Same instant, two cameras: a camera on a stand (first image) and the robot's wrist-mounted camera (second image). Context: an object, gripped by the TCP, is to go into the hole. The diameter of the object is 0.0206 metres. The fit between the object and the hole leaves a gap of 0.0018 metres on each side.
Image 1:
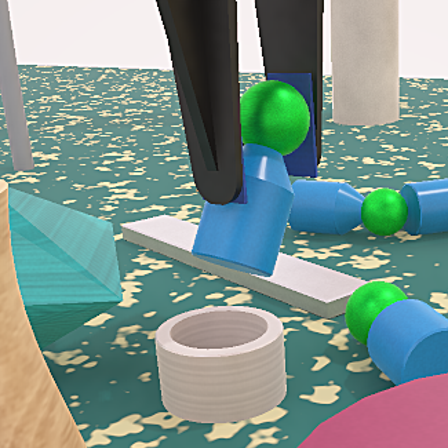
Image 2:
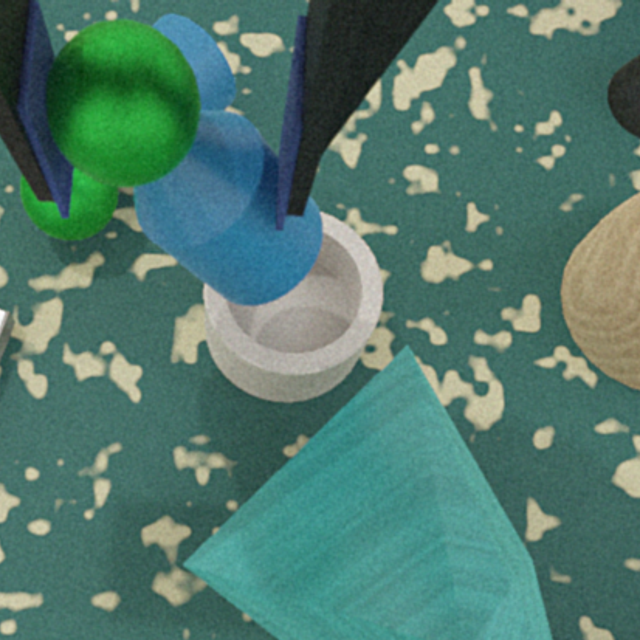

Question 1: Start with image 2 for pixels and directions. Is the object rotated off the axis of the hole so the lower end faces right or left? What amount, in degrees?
Right, 30 degrees
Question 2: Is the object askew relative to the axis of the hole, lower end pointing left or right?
Right
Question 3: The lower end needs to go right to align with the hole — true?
Yes
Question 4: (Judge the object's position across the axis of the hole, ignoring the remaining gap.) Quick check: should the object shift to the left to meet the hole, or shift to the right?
It should shift to the right.
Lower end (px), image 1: [231, 266]
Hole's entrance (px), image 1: [219, 328]
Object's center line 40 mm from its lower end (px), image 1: [275, 109]
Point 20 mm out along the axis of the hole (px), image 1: [212, 251]
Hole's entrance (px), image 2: [293, 288]
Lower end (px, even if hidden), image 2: [264, 246]
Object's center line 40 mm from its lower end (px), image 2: [111, 94]
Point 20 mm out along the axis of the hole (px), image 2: [306, 234]
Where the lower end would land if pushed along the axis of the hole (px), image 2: [259, 284]
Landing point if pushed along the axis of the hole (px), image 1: [235, 320]
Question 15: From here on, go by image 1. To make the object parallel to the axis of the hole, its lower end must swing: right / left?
Right
